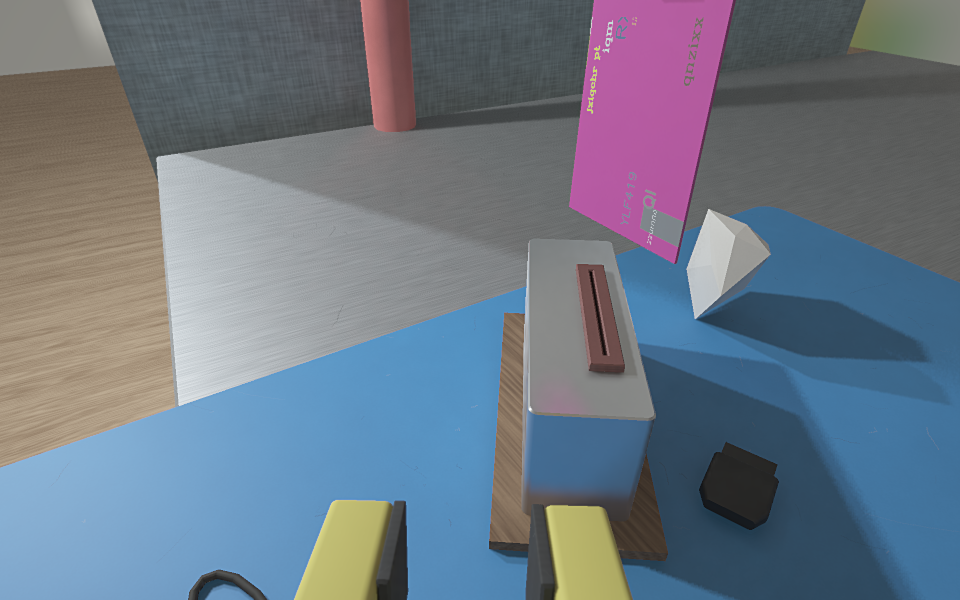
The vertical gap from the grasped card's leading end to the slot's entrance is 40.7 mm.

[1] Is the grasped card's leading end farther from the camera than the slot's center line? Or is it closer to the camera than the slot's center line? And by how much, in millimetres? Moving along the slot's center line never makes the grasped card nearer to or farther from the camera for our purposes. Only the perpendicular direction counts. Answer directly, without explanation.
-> 15.9 mm closer
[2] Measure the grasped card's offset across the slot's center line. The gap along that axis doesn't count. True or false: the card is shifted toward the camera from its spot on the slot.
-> True
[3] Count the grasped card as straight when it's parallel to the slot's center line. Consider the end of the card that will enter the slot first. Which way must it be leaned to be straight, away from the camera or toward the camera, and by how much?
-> Away from the camera, 9°
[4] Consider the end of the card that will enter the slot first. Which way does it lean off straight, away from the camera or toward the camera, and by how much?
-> Toward the camera, 9°
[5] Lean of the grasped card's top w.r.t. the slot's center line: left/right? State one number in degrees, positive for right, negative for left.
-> 0
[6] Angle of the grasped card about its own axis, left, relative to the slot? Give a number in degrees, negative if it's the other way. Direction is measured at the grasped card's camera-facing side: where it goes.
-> -28
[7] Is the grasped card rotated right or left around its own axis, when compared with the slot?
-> Right
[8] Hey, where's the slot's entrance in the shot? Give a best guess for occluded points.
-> (597, 307)
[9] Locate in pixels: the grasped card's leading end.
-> (616, 232)
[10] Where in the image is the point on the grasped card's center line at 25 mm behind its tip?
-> (629, 150)
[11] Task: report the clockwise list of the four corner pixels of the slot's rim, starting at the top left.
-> (589, 271), (592, 271), (607, 352), (603, 352)
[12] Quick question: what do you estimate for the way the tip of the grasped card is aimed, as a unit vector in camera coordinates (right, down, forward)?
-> [-0.04, 0.89, 0.45]
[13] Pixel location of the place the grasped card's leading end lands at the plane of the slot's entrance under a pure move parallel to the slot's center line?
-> (599, 333)
